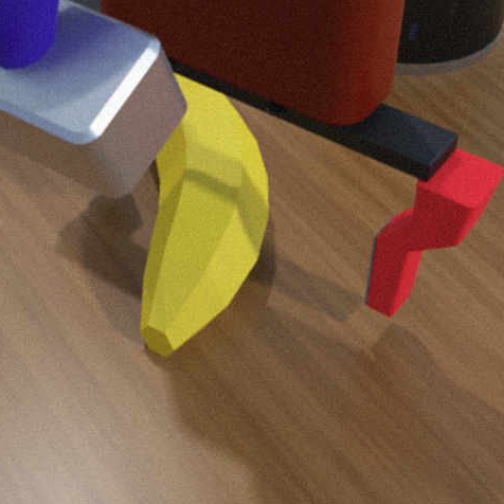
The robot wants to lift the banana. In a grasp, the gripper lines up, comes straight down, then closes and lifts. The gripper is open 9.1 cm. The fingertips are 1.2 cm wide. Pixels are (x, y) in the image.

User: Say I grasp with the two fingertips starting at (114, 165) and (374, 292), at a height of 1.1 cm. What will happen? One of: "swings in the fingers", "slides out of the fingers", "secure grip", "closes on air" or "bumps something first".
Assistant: secure grip
